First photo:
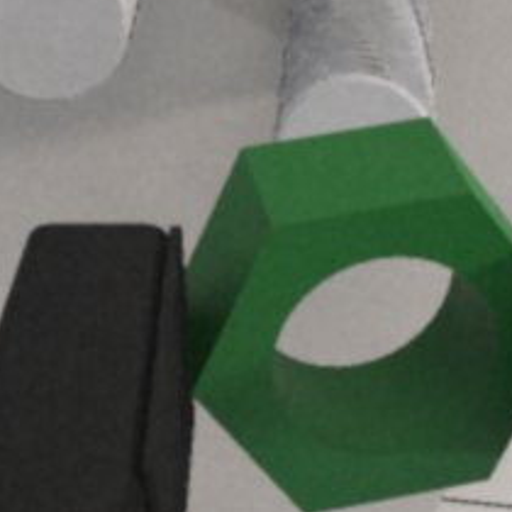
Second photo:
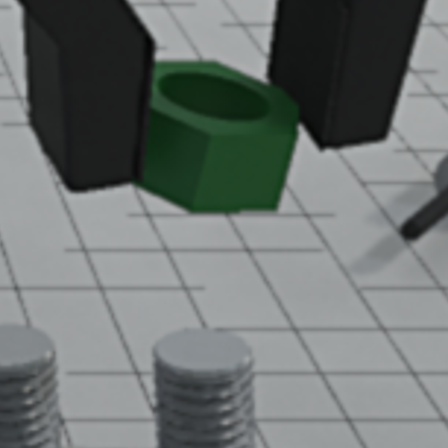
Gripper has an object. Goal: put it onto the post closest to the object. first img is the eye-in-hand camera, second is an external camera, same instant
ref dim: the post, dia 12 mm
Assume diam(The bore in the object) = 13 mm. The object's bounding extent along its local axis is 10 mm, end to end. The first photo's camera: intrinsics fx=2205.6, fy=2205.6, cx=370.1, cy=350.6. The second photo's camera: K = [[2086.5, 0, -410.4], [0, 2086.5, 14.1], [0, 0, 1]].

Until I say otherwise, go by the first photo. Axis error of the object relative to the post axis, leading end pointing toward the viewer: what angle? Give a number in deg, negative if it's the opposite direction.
7
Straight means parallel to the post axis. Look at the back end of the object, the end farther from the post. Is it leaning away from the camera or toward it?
Away
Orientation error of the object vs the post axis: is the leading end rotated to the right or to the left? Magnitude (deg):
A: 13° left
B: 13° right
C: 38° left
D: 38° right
A
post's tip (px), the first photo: (355, 155)
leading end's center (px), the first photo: (348, 273)
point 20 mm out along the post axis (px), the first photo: (352, 260)
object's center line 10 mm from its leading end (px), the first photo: (385, 357)
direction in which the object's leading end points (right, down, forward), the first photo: [-0.22, -0.50, 0.84]
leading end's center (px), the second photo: (193, 173)
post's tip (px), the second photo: (202, 348)
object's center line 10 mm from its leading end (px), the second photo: (212, 97)
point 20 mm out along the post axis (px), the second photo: (196, 196)
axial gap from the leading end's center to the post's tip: 22.9 mm
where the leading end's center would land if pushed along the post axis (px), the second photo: (199, 347)
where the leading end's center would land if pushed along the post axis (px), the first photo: (352, 151)
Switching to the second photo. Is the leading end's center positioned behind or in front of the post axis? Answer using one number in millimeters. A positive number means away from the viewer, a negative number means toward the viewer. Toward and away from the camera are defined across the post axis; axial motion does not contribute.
0.2
